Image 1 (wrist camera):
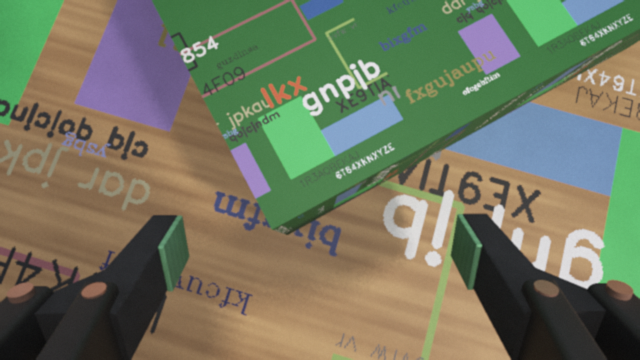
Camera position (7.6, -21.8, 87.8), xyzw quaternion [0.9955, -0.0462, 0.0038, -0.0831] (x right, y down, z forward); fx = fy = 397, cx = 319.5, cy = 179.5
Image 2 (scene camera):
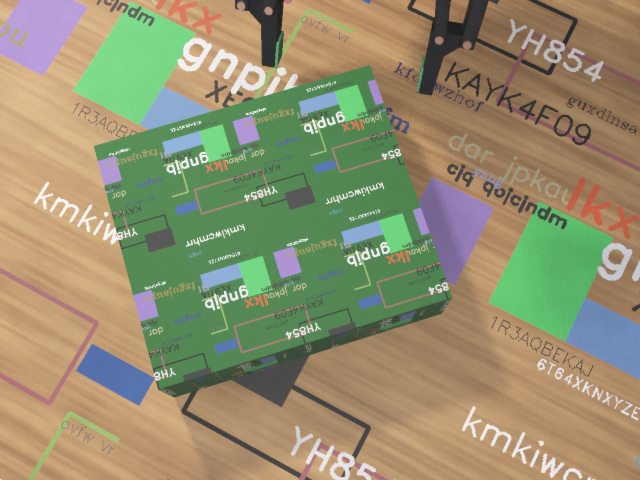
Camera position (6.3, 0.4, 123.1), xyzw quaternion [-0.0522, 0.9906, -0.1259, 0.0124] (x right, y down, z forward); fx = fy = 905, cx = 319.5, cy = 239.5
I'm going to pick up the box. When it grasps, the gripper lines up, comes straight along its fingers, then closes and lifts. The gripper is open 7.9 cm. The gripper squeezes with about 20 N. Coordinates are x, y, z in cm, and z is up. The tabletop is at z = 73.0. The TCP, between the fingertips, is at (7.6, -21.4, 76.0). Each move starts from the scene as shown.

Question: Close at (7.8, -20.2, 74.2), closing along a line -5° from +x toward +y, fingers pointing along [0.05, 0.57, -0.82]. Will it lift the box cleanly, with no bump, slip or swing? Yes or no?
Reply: No

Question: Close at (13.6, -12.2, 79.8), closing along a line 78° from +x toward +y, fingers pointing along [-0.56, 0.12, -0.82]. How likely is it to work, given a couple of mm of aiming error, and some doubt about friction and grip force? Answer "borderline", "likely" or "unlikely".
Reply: unlikely
